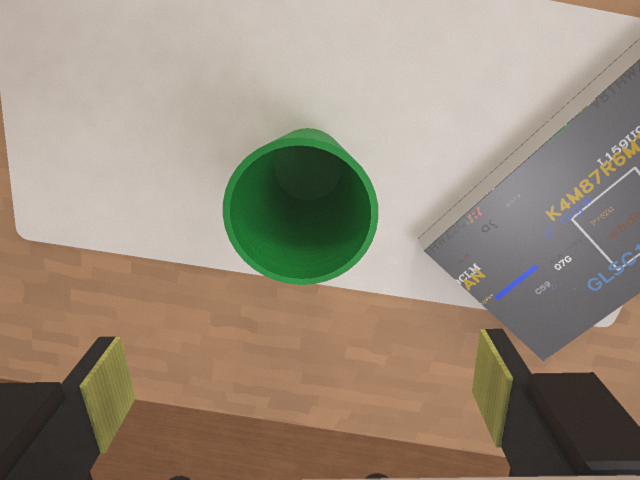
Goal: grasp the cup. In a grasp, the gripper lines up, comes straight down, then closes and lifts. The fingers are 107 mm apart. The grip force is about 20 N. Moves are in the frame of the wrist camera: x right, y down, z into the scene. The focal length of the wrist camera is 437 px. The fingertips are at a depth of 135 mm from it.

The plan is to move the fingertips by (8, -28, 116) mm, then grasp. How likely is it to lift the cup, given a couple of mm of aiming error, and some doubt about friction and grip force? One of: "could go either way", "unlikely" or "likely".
unlikely

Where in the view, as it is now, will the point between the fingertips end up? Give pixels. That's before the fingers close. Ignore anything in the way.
(323, 258)
